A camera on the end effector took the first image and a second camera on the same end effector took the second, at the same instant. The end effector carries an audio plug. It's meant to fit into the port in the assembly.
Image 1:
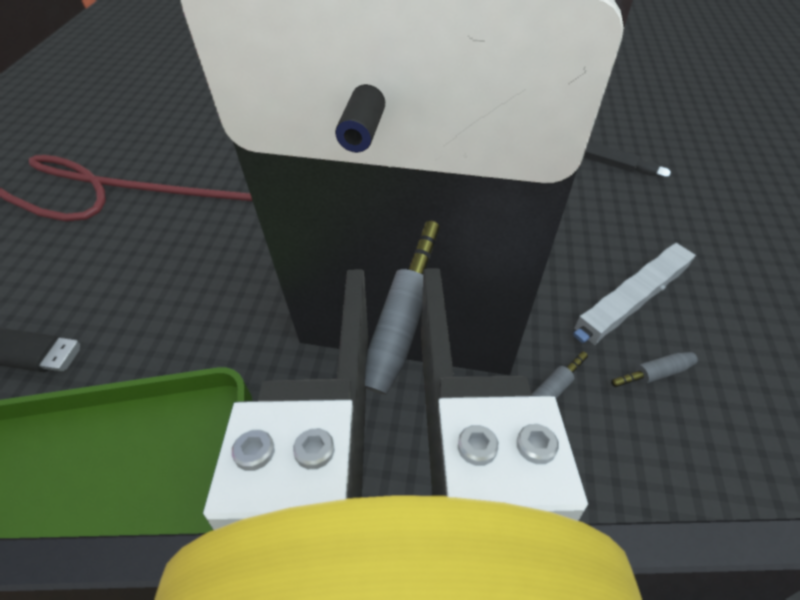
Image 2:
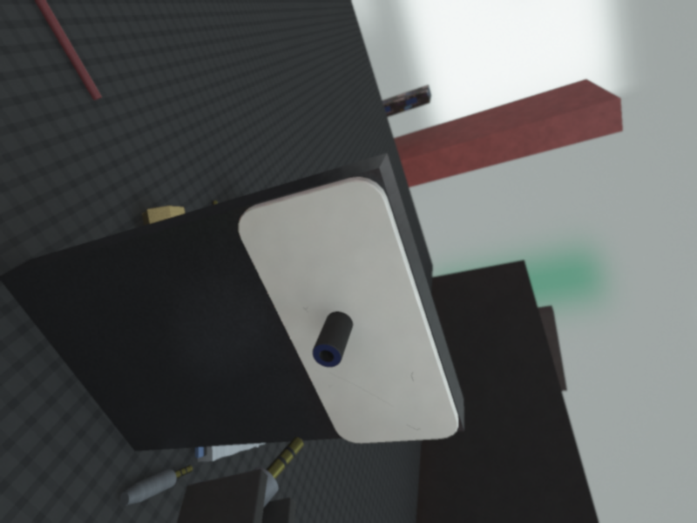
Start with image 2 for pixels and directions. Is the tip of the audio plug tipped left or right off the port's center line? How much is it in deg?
19° right

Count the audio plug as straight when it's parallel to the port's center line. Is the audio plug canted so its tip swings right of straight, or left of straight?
Right

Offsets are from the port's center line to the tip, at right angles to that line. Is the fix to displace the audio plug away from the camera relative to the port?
No

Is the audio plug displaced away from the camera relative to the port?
Yes
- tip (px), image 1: (433, 223)
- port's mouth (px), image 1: (353, 137)
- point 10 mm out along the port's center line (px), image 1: (341, 164)
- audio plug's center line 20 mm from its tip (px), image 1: (405, 303)
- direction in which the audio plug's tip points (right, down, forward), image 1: [0.32, -0.89, 0.32]
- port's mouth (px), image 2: (326, 356)
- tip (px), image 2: (299, 440)
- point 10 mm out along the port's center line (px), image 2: (316, 382)
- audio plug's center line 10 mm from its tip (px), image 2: (276, 467)
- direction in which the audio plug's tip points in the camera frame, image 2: [0.52, -0.38, 0.77]
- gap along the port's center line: 10.3 mm
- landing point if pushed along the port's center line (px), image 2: (310, 411)
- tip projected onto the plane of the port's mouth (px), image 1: (439, 193)

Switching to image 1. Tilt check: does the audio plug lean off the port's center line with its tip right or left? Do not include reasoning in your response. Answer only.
right

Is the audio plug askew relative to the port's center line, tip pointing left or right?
right
